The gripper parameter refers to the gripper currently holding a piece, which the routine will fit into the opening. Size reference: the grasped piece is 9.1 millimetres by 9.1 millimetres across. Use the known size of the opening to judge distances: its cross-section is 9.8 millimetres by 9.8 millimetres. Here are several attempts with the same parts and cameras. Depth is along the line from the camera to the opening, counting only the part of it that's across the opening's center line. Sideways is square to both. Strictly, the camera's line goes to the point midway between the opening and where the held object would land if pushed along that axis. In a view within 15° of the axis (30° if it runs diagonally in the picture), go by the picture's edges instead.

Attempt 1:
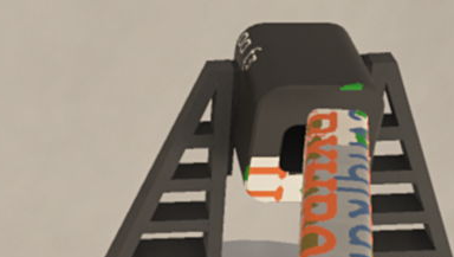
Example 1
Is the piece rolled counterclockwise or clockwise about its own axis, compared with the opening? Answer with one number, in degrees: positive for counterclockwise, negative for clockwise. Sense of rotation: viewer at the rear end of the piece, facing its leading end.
4
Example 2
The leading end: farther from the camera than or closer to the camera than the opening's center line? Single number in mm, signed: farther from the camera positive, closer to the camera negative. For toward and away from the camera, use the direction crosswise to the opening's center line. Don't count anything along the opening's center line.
-8.4
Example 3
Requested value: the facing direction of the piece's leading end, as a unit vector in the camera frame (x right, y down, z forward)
[0.24, -0.64, 0.73]
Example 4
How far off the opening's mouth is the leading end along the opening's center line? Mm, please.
10.9 mm

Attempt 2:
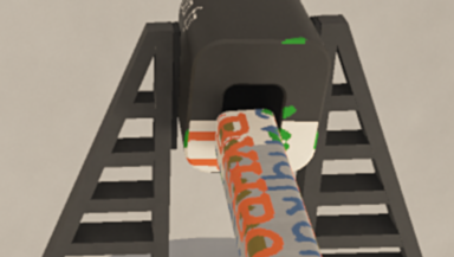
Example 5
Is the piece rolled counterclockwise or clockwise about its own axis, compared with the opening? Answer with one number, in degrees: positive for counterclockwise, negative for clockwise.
5
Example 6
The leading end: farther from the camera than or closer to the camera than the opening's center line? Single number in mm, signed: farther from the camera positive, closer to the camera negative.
1.7
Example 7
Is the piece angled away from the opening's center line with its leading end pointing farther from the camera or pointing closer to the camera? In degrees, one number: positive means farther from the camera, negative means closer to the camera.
-3
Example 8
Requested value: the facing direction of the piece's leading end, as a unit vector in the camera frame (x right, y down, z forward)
[0.02, -0.65, 0.76]
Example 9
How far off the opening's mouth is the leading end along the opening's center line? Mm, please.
3.1 mm

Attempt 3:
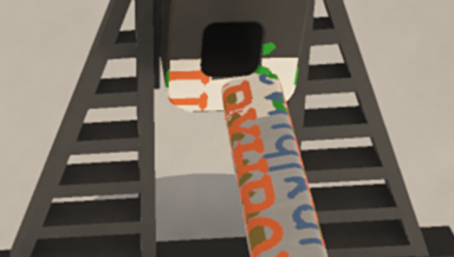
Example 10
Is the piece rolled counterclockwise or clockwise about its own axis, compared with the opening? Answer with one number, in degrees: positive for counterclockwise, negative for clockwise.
12
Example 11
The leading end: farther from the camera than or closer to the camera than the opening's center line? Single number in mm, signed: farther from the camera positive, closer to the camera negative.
3.6
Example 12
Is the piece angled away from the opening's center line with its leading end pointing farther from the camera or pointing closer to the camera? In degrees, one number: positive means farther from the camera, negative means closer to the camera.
-5
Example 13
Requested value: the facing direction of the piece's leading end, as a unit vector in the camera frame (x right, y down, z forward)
[0.02, -0.73, 0.68]
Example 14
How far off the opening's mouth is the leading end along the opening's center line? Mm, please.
10.9 mm

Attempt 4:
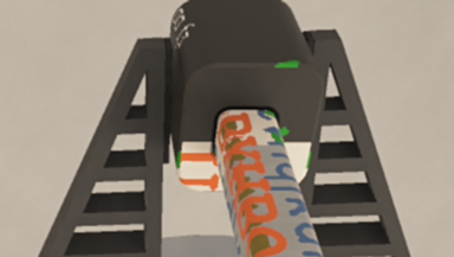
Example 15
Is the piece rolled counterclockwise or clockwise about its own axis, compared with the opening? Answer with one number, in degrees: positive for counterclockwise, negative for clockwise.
0
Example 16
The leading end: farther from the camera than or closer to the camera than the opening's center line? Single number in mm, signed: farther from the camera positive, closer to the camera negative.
0.0
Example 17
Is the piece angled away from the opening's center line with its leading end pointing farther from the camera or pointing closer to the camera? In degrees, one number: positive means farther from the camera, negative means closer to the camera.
0
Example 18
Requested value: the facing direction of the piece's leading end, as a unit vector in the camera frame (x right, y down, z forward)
[0.02, -0.65, 0.76]
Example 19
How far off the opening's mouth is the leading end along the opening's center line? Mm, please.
0.1 mm

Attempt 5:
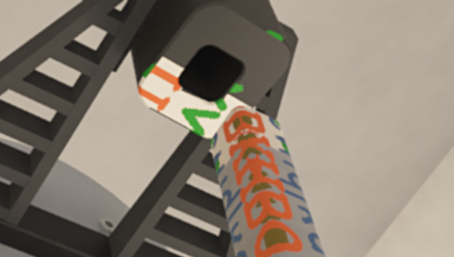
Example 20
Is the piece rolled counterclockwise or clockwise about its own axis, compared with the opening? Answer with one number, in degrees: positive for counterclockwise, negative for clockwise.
6
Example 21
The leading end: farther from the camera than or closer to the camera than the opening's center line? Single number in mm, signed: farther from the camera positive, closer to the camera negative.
-1.6
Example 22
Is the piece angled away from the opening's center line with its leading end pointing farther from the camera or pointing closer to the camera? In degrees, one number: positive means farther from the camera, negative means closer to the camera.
4
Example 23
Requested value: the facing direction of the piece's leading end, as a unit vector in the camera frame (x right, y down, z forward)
[0.02, -0.65, 0.76]
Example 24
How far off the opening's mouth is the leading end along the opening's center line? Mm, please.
23.0 mm

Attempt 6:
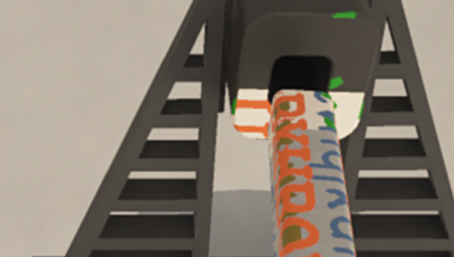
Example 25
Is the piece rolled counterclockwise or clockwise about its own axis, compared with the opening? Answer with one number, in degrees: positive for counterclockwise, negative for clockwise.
0
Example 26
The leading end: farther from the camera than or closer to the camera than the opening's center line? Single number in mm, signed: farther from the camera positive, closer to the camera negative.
-1.0
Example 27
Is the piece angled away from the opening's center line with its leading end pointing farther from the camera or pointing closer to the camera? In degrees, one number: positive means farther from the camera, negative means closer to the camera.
-1
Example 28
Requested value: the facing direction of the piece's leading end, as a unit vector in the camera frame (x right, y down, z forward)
[0.14, -0.69, 0.71]
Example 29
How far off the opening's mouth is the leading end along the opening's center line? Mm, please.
11.1 mm

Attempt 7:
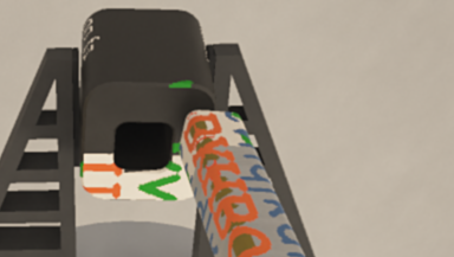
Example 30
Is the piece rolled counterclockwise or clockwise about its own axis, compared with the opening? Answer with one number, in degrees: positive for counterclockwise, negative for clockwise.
-5
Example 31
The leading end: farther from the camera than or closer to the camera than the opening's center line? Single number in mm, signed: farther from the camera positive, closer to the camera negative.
-2.8
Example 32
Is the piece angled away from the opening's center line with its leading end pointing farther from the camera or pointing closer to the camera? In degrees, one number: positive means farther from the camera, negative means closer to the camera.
3
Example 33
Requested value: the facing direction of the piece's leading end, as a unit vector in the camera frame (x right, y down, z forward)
[-0.07, -0.64, 0.76]
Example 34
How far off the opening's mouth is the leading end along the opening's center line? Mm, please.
3.6 mm
